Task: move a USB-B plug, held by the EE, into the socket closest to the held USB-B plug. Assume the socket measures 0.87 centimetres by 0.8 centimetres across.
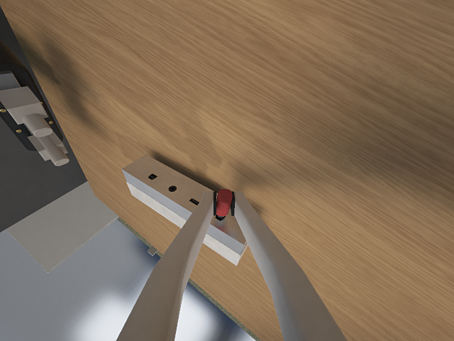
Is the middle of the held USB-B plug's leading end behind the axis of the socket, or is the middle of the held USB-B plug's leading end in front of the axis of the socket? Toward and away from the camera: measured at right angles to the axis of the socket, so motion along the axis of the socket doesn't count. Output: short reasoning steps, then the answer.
Tip at [221, 213], socket at [219, 216]
Gap along the axis ≈ 1.1 mm
Pushed straight in, it lands at [221, 214]
Its miss has a component of 2.7 px away from the viewer
Scale that way ≈ 0.83 px/mm
Offset = 2.7 / 0.83 = 3.3 mm
Answer: Behind
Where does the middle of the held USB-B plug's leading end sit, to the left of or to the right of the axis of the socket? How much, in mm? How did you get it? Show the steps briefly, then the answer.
Tip at [221, 213], socket at [219, 216]
Gap along the axis ≈ 1.1 mm
Pushed straight in, it lands at [221, 214]
Its miss has a component of 0.8 px to the right
Scale that way ≈ 0.96 px/mm
Offset = 0.8 / 0.96 = 0.8 mm
Answer: Right, 0.8 mm
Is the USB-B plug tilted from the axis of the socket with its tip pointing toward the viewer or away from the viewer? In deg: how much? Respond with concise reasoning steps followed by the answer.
Tip at [221, 213]
30 mm back along its center line: [223, 203]
If it were straight, that would be at [223, 195]
The difference has a component of 6.8 px toward the viewer
At about 0.87 px/mm, that's 6.8 / 0.87 = 7.8 mm
Its tail end leans asin(7.8 / 30) = 15° that way, so its tip points away from the viewer
Answer: Away, 15°
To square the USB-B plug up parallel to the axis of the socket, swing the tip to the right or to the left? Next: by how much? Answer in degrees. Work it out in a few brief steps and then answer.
Tip at [221, 213]
30 mm back along its center line: [223, 203]
If it were straight, that would be at [223, 195]
The difference has a component of 1.0 px to the right
At about 1.09 px/mm, that's 1.0 / 1.09 = 0.9 mm
Its tail end leans asin(0.9 / 30) = 2° that way, so its tip points to the left
Answer: Right, 2°
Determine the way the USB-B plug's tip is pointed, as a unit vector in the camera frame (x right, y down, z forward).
[-0.07, 0.51, 0.86]
